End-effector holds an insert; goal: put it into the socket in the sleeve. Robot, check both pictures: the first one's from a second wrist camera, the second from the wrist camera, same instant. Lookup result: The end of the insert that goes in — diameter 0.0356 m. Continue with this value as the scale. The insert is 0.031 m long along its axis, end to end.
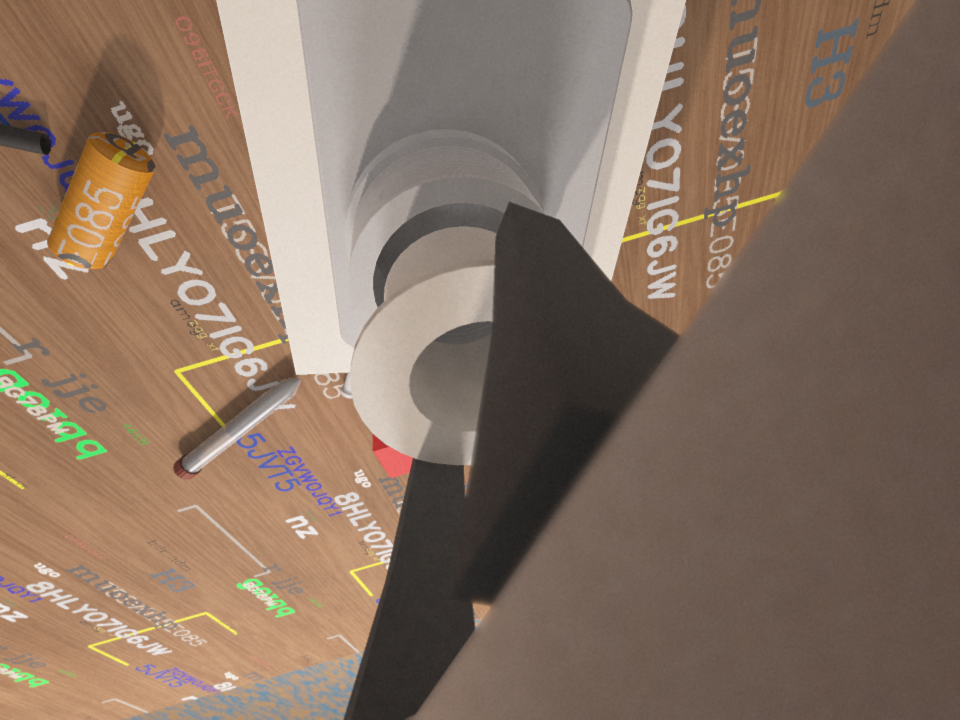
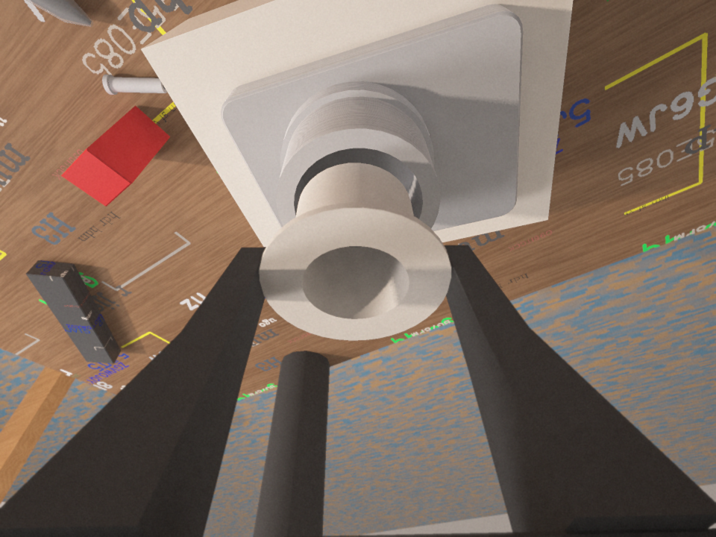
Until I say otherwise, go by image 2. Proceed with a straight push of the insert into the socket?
Yes. It's lined up and straight, so slide it straight in.
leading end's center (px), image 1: [460, 298]
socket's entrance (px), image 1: [460, 287]
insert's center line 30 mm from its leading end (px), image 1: [481, 379]
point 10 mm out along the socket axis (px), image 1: [465, 309]
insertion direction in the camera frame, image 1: [-0.17, -0.62, 0.77]
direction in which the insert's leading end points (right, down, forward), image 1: [-0.17, -0.62, 0.77]
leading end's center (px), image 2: [354, 214]
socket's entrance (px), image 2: [358, 208]
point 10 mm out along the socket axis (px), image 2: [358, 228]
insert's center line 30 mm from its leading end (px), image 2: [355, 284]
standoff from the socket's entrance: 3.3 mm
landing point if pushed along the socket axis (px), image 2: [354, 208]
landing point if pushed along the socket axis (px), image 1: [458, 291]
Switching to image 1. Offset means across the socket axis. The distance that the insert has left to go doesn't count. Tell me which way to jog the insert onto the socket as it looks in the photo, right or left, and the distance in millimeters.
Right, 0.6 millimeters
